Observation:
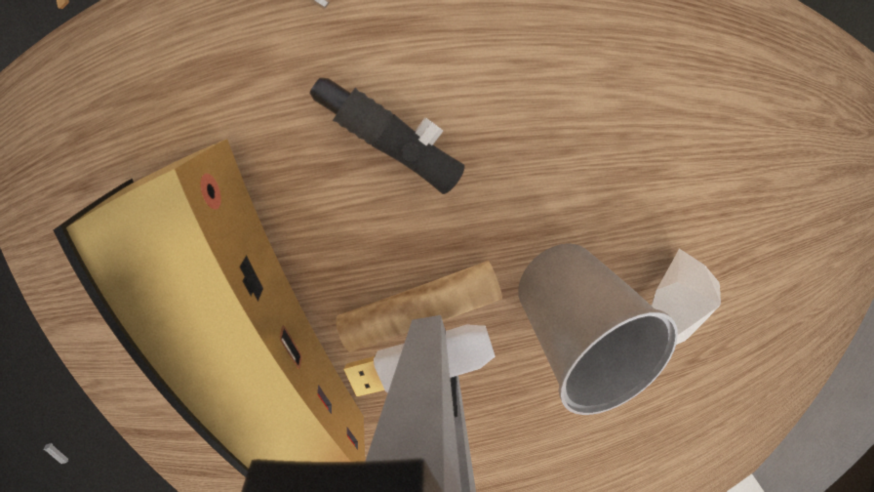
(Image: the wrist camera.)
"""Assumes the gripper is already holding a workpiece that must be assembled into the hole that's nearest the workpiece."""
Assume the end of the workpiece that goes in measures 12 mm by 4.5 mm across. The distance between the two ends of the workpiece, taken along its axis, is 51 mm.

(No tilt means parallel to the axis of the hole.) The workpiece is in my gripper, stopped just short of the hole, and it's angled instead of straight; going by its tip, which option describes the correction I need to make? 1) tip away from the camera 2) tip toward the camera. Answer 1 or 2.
2

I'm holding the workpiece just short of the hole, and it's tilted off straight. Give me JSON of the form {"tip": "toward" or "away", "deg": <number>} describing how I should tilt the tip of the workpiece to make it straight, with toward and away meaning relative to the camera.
{"tip": "toward", "deg": 6}

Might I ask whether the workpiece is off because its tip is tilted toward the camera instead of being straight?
No

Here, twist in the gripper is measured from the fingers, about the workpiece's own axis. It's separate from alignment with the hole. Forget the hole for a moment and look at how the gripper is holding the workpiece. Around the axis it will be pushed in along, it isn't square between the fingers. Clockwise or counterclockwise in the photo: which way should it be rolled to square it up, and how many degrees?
counterclockwise, 21 degrees

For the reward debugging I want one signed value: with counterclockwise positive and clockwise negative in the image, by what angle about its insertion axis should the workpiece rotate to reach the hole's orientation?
21°

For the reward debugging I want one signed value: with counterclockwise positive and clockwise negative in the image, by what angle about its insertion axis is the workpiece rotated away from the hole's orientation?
-21°

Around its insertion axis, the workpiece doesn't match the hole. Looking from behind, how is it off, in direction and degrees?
Clockwise by 21°

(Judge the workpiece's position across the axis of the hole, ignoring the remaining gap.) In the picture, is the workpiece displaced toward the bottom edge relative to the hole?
No

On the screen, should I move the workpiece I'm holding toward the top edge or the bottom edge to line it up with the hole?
bottom

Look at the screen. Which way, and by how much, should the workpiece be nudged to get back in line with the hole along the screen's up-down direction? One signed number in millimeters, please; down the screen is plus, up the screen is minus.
+5.1 mm
